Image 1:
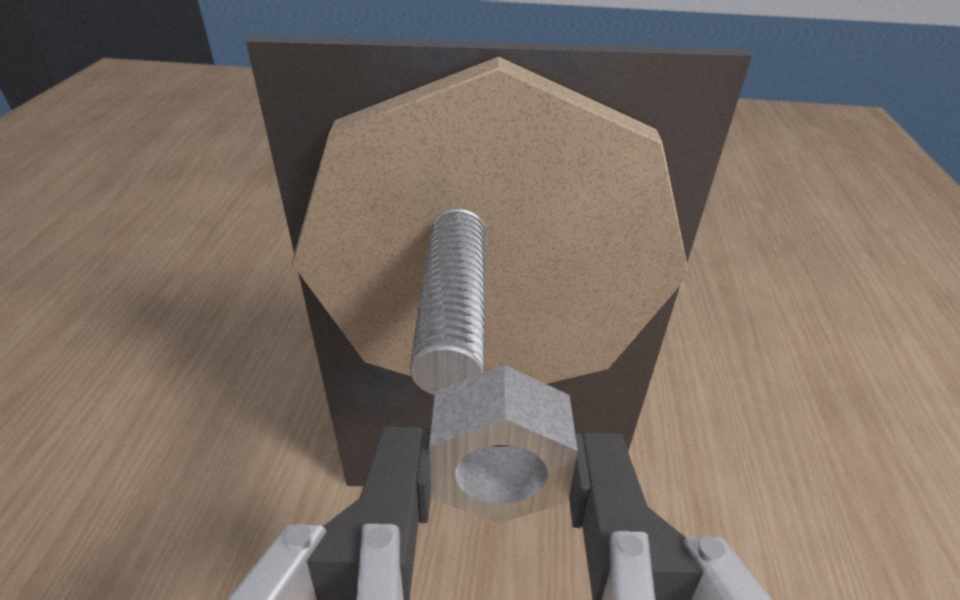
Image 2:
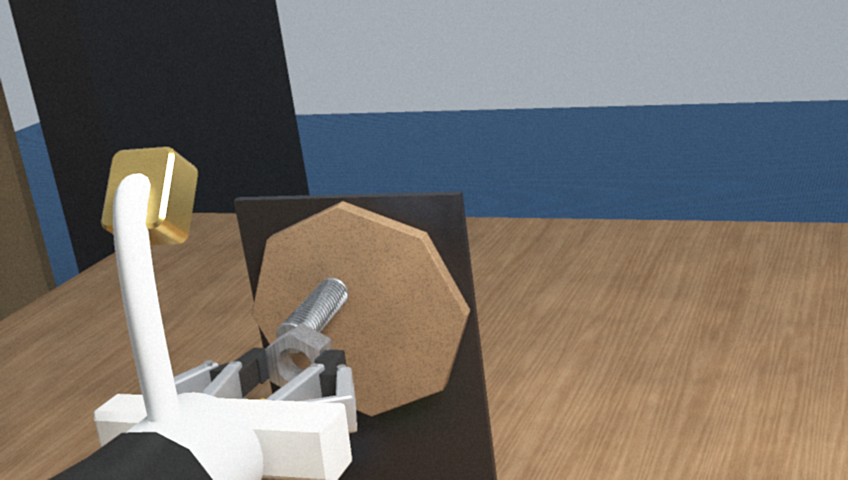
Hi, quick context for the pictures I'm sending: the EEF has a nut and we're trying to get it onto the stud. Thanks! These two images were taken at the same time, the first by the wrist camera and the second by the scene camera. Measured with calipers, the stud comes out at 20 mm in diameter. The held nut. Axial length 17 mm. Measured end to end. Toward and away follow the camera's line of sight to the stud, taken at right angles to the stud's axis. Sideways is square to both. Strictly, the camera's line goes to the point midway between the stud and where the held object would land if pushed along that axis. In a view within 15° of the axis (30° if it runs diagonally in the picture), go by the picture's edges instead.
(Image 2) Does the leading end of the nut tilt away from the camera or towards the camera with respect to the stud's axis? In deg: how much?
away, 3.3°
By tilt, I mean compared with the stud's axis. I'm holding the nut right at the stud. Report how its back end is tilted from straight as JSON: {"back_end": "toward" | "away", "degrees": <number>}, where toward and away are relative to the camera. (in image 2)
{"back_end": "toward", "degrees": 3.3}
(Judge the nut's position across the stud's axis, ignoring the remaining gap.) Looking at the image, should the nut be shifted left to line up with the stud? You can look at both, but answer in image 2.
Yes
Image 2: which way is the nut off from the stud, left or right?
right
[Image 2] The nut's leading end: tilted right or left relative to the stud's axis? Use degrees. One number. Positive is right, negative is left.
3.2
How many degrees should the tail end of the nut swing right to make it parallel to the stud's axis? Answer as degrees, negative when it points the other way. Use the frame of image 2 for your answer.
3.2
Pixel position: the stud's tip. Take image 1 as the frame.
[446, 374]
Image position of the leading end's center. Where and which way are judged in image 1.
[500, 419]
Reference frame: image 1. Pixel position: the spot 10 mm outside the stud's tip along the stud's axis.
[444, 404]
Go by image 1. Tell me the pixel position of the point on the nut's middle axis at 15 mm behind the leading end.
[501, 468]
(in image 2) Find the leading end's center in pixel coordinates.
[306, 353]
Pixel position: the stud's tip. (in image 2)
[291, 338]
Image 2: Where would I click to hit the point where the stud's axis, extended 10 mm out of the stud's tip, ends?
[284, 346]
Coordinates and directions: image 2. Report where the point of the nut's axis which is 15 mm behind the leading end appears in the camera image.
[295, 364]
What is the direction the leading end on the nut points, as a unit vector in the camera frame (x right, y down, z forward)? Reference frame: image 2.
[0.30, -0.30, 0.91]
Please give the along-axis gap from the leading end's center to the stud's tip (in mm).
11.5 mm
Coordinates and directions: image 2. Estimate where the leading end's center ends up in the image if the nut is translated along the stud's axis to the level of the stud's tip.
[314, 344]
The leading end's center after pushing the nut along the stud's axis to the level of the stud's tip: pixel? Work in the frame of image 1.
[500, 383]
